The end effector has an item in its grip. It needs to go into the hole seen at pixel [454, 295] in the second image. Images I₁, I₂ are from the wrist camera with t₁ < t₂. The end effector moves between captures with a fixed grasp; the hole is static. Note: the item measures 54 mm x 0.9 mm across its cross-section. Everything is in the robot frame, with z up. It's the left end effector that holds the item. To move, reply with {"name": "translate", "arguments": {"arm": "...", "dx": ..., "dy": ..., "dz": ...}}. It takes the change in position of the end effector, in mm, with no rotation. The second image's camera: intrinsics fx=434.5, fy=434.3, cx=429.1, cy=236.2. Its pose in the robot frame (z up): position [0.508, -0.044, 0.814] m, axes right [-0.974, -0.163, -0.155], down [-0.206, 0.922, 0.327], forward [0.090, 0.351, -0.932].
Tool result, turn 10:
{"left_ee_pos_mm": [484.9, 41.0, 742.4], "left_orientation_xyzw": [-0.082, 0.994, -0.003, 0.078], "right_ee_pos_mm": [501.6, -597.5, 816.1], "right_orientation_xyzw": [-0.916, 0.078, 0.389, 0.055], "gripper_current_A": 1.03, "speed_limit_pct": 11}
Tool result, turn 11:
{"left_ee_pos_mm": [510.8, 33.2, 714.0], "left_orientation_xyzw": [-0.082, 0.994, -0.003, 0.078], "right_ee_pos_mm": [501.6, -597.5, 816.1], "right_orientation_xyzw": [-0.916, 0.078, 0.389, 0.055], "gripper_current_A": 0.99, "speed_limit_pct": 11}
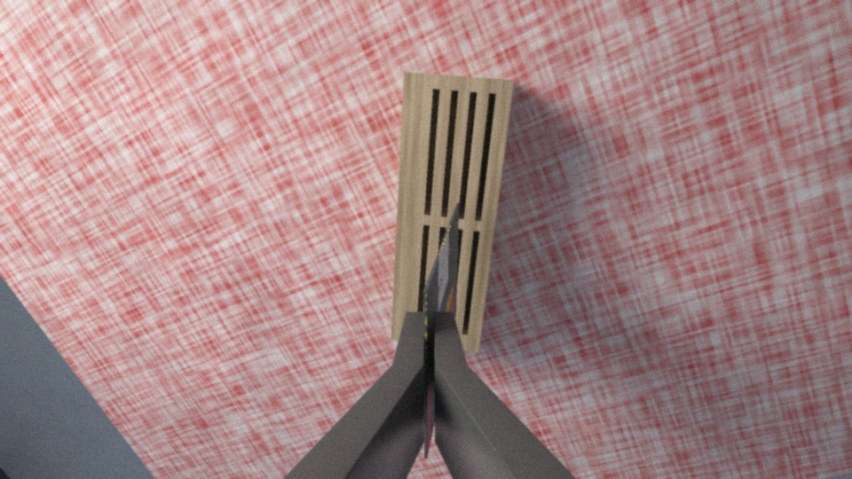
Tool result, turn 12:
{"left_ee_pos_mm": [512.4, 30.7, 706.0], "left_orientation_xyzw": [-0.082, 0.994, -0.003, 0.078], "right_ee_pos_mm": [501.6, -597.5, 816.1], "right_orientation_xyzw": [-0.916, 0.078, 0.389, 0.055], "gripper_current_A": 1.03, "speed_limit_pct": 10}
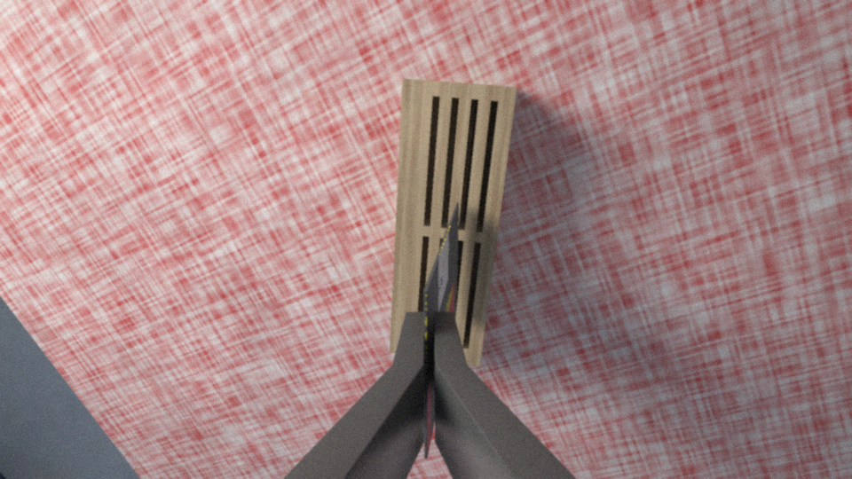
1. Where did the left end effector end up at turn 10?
[484.9, 41.0, 742.4]
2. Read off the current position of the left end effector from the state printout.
[512.4, 30.7, 706.0]
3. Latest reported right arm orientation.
[-0.916, 0.078, 0.389, 0.055]
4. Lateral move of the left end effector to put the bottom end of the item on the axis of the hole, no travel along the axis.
{"name": "translate", "arguments": {"arm": "left", "dx": -2.4, "dy": 19.2, "dz": 0.0}}
